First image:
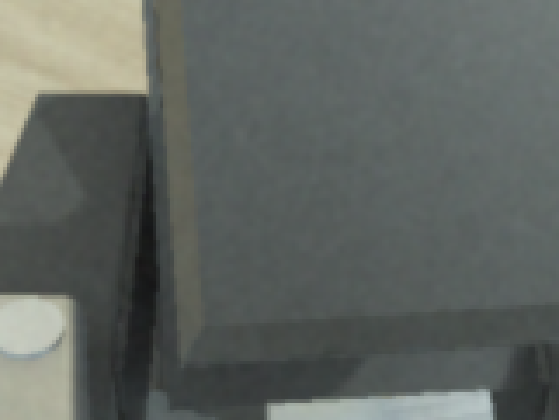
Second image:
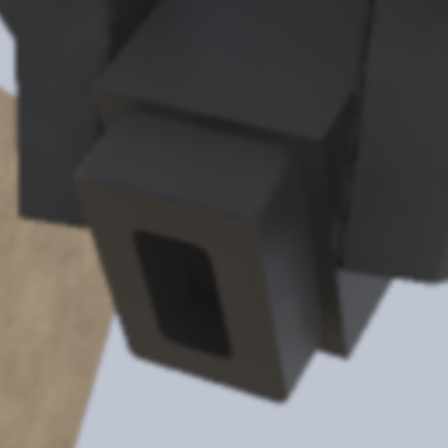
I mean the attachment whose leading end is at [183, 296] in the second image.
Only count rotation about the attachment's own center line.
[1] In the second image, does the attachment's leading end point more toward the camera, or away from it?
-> Toward
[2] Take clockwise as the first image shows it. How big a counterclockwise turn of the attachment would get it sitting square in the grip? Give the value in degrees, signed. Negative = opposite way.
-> -5.0
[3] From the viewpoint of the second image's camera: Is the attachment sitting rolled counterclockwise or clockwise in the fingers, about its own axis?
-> Clockwise
